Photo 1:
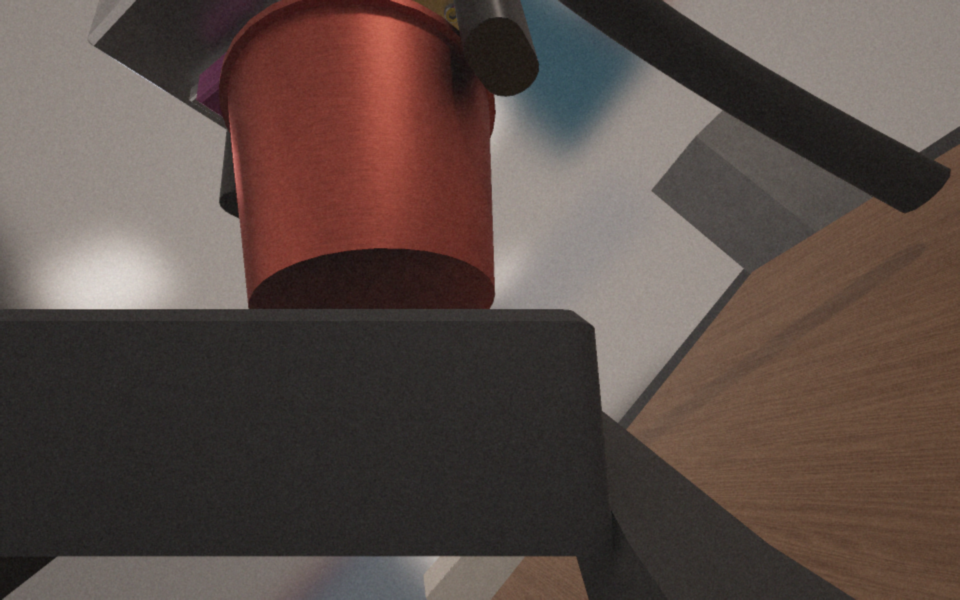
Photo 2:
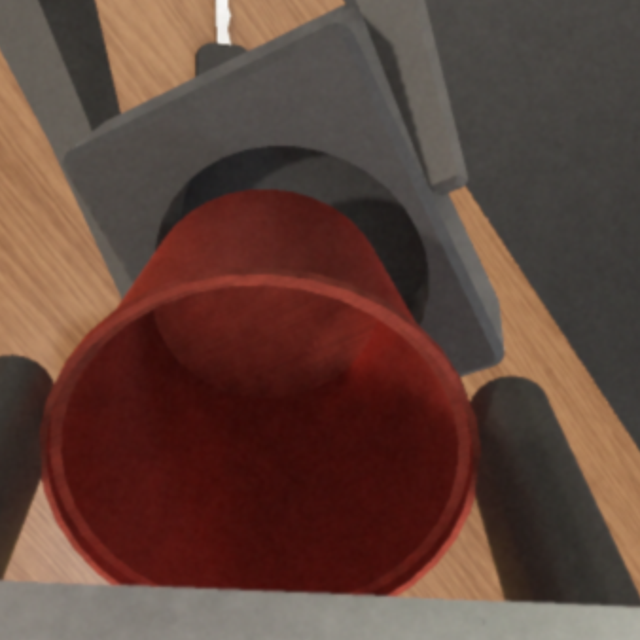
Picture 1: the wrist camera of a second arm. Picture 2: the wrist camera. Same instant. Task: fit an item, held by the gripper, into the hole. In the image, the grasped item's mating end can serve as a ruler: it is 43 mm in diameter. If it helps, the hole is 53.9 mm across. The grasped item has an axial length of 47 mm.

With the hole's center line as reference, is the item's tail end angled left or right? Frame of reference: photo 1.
Left
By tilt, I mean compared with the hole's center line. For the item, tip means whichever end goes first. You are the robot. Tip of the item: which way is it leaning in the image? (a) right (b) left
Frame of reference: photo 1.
a
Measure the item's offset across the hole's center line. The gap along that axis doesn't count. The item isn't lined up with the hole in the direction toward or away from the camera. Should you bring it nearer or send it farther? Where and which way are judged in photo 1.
Farther
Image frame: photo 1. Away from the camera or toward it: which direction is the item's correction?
Away from the camera.
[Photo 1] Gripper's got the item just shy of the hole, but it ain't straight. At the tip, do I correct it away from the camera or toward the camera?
Away
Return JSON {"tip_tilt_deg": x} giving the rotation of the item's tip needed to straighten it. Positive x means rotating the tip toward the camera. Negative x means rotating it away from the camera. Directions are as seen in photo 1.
{"tip_tilt_deg": -7}
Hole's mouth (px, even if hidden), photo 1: (371, 378)
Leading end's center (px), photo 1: (379, 311)
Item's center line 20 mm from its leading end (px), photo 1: (373, 220)
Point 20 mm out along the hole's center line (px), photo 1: (379, 275)
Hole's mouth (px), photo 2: (288, 278)
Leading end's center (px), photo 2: (266, 299)
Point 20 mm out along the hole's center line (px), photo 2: (268, 329)
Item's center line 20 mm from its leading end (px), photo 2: (263, 359)
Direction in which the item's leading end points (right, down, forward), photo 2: [0.02, -0.39, 0.92]
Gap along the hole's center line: 12 mm
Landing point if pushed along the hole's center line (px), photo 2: (277, 270)
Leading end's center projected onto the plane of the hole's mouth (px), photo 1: (374, 376)
